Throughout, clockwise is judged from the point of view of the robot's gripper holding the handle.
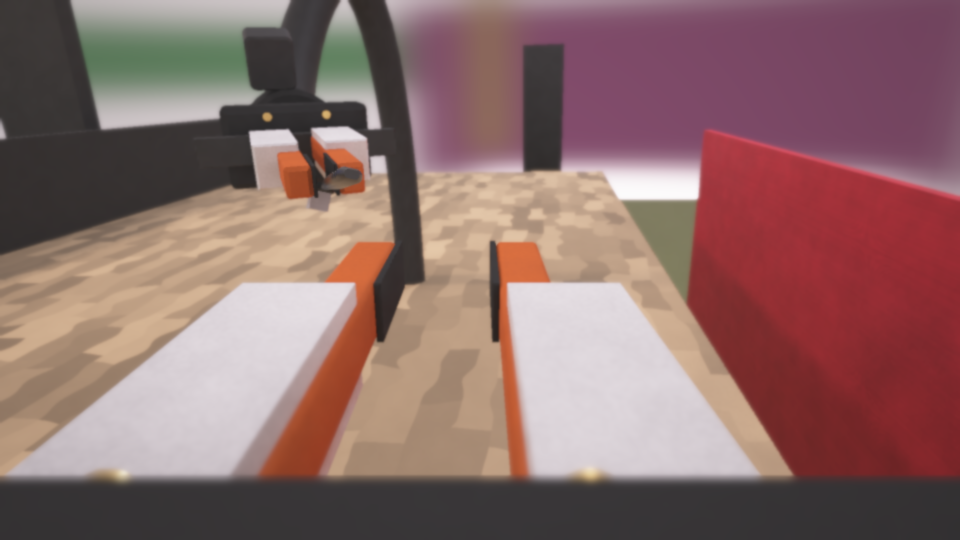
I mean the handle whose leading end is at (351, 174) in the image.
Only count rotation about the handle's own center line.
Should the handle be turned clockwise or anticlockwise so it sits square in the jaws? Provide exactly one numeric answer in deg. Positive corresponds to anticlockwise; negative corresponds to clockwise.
-18
